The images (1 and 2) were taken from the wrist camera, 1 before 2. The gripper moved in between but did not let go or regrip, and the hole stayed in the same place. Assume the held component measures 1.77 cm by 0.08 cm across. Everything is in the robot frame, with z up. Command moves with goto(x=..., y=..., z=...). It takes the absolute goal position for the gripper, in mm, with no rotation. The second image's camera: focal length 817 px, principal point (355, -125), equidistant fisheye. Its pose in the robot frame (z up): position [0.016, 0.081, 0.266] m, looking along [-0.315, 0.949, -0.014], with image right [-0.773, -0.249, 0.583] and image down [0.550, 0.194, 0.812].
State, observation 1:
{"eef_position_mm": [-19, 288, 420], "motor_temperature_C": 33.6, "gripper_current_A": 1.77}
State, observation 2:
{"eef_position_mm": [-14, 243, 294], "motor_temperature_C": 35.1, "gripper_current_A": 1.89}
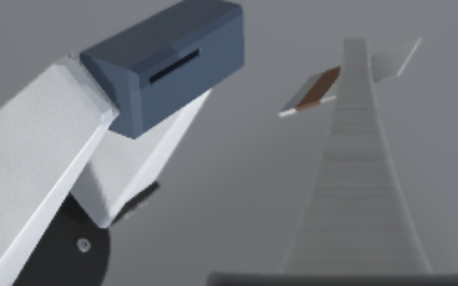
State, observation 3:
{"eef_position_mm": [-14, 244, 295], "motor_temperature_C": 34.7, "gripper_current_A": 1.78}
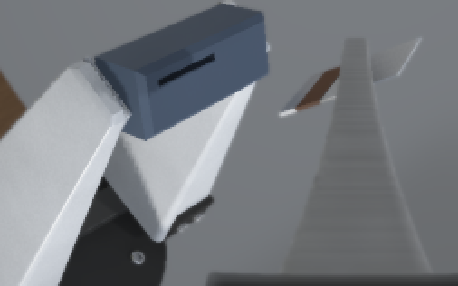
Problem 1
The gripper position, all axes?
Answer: [-14, 244, 295]
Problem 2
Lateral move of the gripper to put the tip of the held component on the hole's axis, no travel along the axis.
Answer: goto(x=-12, y=243, z=295)
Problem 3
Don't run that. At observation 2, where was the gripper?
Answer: [-14, 243, 294]
